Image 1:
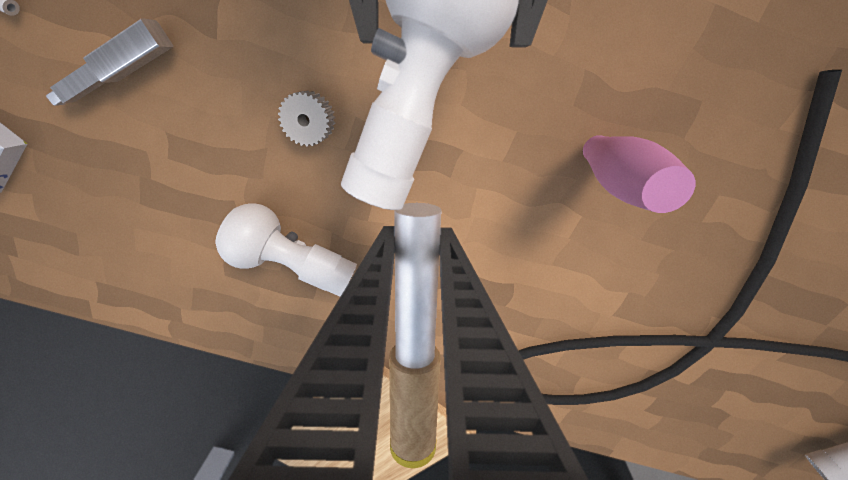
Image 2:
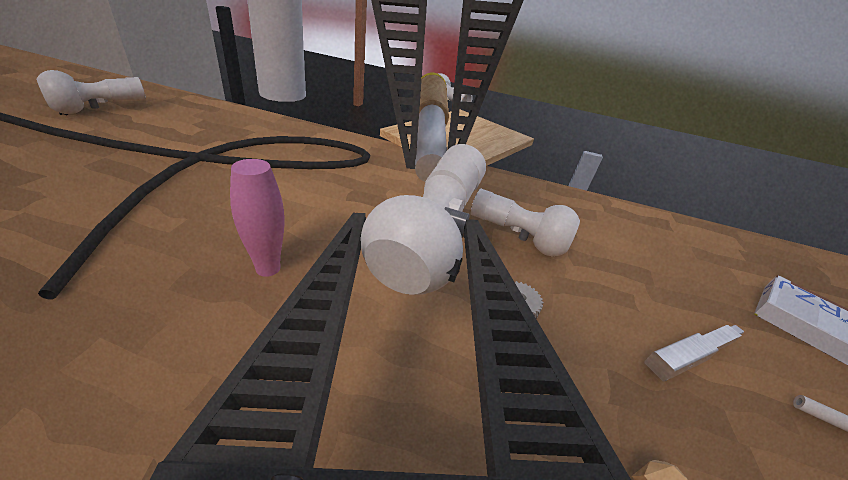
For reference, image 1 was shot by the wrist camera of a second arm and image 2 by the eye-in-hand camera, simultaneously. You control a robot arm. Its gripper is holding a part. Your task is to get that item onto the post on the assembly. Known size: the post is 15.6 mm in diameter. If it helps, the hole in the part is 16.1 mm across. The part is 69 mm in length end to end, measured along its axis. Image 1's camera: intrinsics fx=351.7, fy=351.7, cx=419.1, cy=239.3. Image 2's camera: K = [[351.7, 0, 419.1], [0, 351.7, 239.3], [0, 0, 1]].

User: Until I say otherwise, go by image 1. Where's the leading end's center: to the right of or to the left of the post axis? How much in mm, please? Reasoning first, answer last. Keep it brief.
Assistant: Leading end at (372, 195), post at (418, 209)
Gap along the axis ≈ 6.4 mm
Pushed straight on, it lands at (372, 215)
Its miss has a component of 45.3 px to the left
Scale that way ≈ 3.09 px/mm
Offset = 45.3 / 3.09 = 14.7 mm
Final answer: left, 14.7 mm
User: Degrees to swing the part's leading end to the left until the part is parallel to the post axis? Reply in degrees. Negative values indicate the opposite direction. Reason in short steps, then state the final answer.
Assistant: Leading end at (372, 195)
50 mm back along its center line: (438, 23)
If it were straight, that would be at (366, 3)
The difference has a component of 72.4 px to the right
At about 3.89 px/mm, that's 72.4 / 3.89 = 18.6 mm
Its rear end leans asin(18.6 / 50) = 22° that way, so its leading end points to the left
Final answer: -22
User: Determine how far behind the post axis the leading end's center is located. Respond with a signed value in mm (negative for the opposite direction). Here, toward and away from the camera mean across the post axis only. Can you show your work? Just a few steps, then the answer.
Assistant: Image 1: leading end at (372, 195), post at (418, 209)
Image 2: leading end at (464, 164), post at (431, 169)
Let g be the gap along the axis, d the offset away from image 1's camera, and s the offset to the right in image 1
s ≈ -14.6 mm
In image 1 it looks 3.9 mm out along the axis: 0.95 g + 0.3 d + 0.02 s = 3.9
In image 2 it looks -1.9 mm out along the axis: 0.5 g + 0.86 d - 0.02 s = -1.9
Solving: g = 6.4 mm, d = -6.3 mm
Final answer: -6.3
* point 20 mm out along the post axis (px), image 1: (419, 148)
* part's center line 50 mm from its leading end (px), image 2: (420, 232)
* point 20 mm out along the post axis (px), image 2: (431, 192)
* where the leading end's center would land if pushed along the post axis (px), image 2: (463, 157)
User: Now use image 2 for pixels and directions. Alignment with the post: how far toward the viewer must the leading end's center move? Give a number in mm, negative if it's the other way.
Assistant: -4.6
